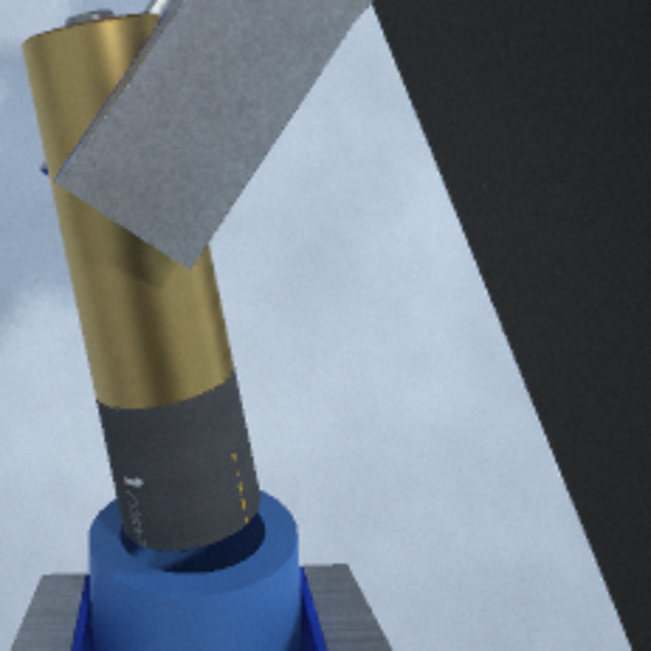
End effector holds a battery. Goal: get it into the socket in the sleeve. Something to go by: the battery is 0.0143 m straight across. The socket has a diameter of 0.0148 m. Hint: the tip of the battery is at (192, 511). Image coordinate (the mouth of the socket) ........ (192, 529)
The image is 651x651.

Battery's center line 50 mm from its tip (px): (91, 27)
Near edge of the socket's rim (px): (194, 573)

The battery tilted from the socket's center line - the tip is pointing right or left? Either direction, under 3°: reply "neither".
Right

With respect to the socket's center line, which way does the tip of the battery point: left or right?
Right
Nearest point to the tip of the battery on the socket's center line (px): (191, 510)

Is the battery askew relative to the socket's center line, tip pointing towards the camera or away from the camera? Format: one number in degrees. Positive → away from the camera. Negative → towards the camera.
0

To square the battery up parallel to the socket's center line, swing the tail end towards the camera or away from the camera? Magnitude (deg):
0°

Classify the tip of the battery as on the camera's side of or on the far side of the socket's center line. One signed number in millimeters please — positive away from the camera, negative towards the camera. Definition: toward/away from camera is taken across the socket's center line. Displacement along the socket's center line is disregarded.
0
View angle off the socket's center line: 60°
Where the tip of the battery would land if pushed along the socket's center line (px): (193, 529)
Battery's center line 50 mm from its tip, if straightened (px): (170, 17)
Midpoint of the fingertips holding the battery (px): (103, 212)
